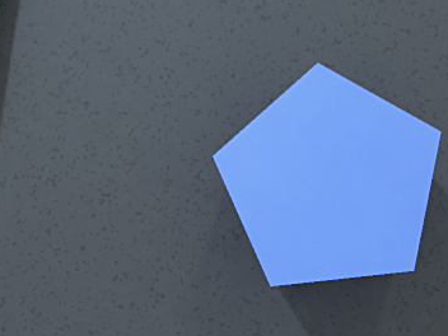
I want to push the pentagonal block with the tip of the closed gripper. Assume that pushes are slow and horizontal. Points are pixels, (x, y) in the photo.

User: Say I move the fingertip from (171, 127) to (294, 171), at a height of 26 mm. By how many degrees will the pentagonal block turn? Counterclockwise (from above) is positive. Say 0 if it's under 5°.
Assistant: 0
